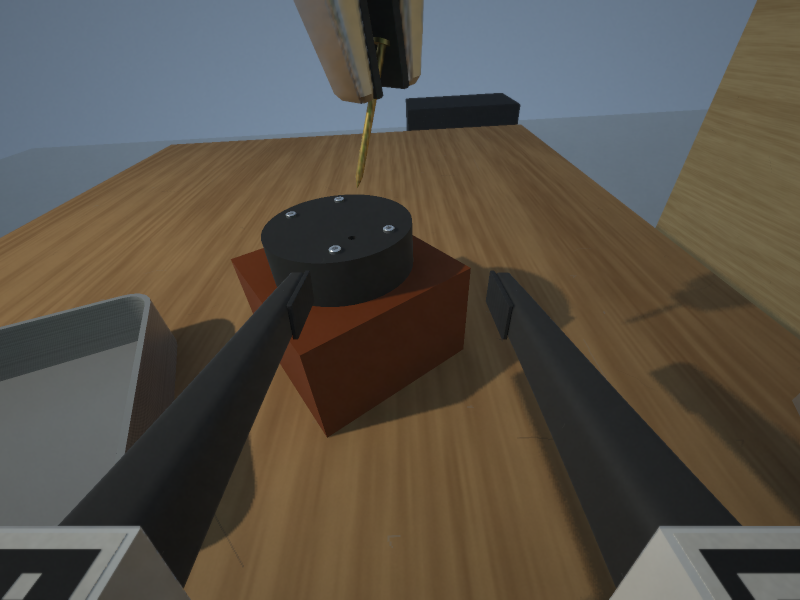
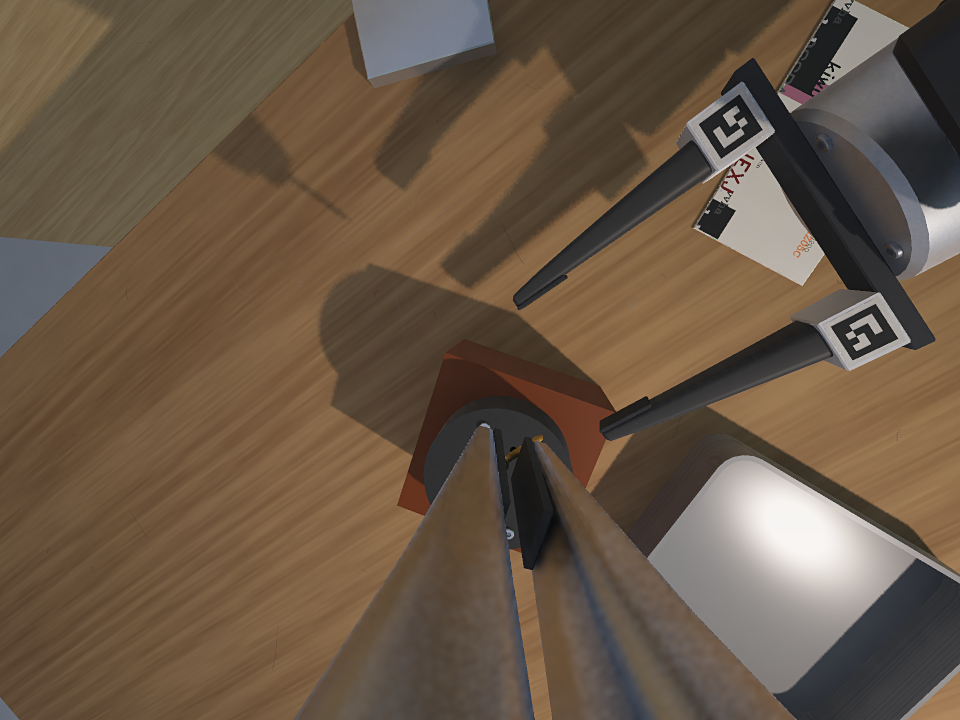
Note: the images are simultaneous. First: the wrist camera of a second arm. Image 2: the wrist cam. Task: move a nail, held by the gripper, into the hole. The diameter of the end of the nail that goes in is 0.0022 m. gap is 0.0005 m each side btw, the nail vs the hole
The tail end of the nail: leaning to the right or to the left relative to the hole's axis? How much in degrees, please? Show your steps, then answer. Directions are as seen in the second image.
Tip at (542, 435)
30 mm back along its center line: (508, 458)
If it were straight, that would be at (544, 475)
The difference has a component of 36.8 px to the left
At about 3.81 px/mm, that's 36.8 / 3.81 = 9.7 mm
Its tail end leans asin(9.7 / 30) = 19° that way, so its tip points to the right
Final answer: 19 degrees left

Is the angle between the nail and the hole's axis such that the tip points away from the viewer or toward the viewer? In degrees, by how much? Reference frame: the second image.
6 degrees away

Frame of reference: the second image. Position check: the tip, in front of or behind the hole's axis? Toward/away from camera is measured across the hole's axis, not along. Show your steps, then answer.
The second image: tip at (542, 435), hole at (513, 450)
The first image: tip at (357, 187), hole at (352, 237)
Let g be the gap along the axis, d the offset away from the second image's camera, and s the offset to the right in the second image
s ≈ 10.1 mm
In the second image it looks -6.1 mm out along the axis: 0.37 g + 0.92 d - 0.07 s = -6.1
In the first image it looks 14.2 mm out along the axis: 0.89 g + 0.34 d - 0.31 s = 14.2
Solving: g = 25.7 mm, d = -16.2 mm
Final answer: in front
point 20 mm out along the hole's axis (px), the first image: (344, 186)
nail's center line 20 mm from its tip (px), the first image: (370, 112)
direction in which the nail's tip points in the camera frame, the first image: [-0.23, 0.87, 0.44]
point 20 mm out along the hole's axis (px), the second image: (510, 471)
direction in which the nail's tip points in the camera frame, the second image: [0.44, -0.04, 0.90]
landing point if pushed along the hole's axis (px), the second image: (541, 413)
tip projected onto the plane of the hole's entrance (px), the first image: (366, 262)

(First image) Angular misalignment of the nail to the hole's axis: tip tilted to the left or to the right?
left

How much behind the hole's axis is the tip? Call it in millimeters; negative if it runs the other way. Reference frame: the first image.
-18.8

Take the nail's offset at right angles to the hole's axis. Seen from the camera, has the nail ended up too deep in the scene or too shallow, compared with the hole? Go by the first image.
Too shallow
